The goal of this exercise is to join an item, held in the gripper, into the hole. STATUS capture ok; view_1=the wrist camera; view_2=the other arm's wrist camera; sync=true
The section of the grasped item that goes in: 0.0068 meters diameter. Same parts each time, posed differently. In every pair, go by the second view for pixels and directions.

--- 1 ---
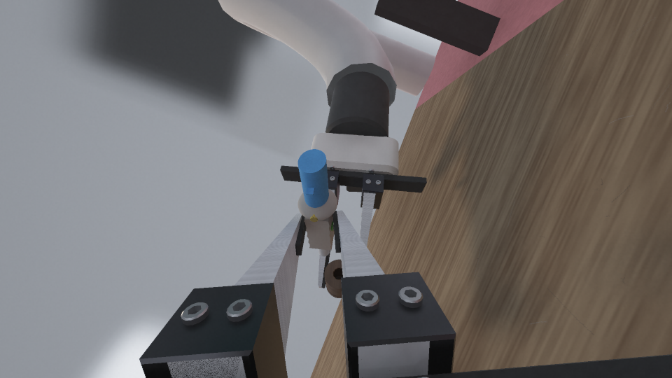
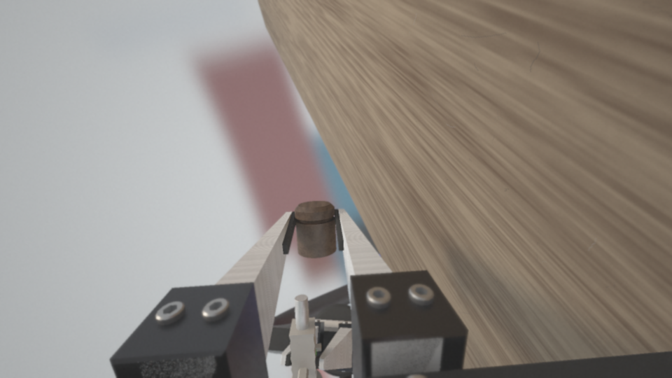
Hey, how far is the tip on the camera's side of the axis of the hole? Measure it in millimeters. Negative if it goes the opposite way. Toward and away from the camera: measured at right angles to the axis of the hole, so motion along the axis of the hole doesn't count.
3.3
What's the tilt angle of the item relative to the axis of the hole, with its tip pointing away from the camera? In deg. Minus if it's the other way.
3

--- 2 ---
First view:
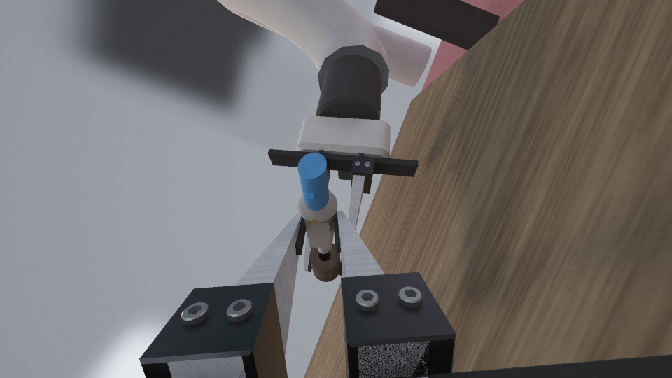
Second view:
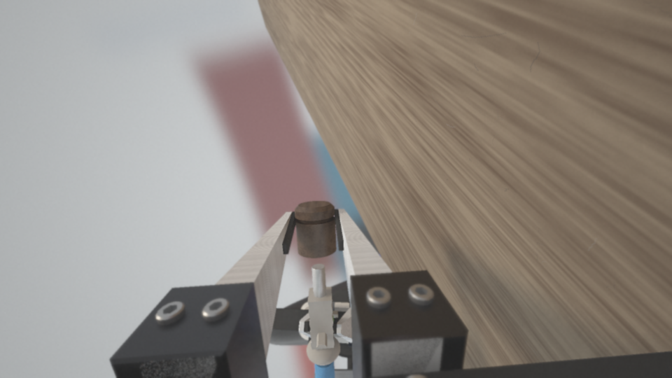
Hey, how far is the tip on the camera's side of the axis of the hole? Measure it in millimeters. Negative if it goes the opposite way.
0.0
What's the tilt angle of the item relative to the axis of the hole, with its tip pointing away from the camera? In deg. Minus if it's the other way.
0

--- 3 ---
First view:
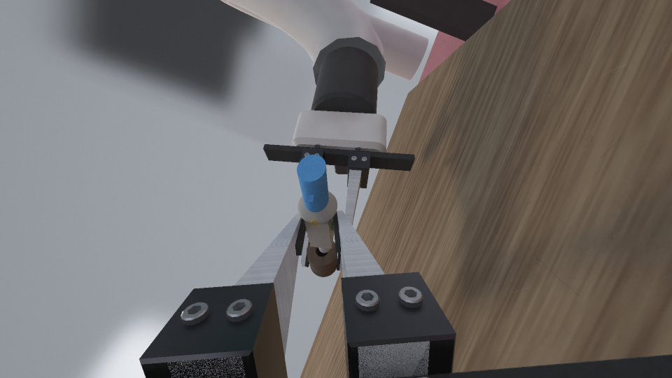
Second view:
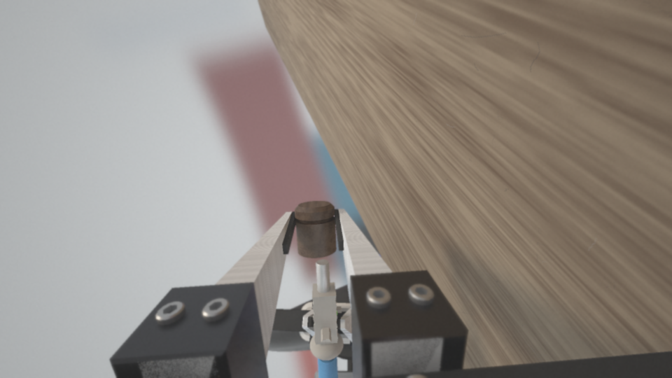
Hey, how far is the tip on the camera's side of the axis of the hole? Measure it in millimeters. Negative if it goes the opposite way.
-0.8
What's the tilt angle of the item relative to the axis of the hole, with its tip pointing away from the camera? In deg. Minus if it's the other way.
0

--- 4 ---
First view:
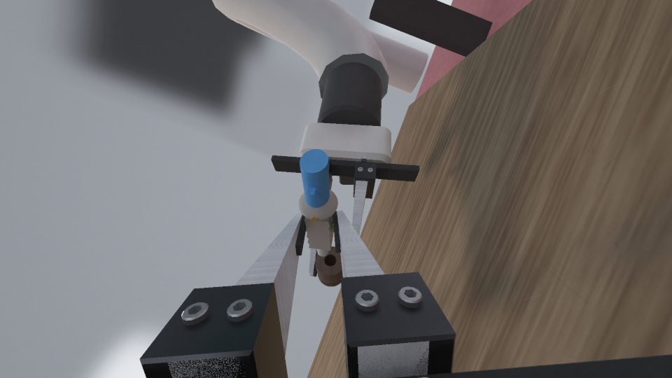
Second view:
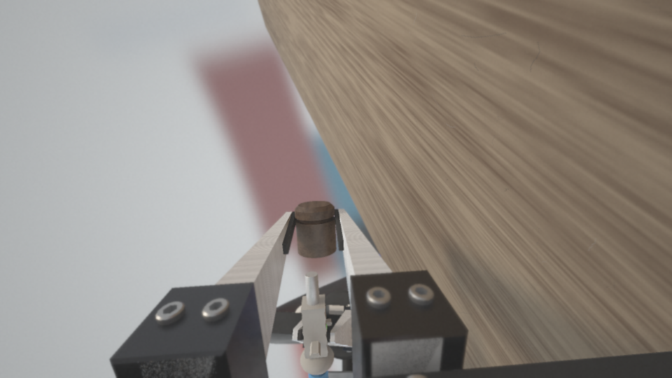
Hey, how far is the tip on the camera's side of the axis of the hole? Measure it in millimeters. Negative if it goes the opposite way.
-1.0
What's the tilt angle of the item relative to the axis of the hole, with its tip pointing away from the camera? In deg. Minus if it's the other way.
2

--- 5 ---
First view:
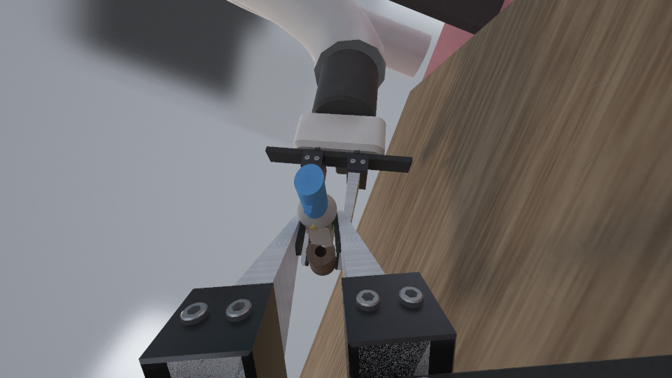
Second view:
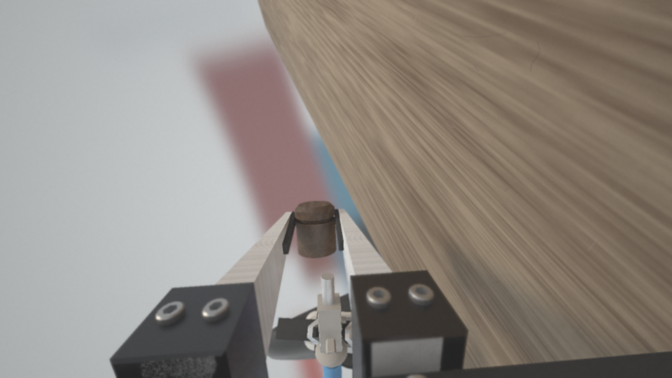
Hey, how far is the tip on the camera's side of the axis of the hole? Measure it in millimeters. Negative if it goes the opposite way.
0.8
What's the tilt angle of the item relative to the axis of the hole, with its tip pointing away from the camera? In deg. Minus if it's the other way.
-6
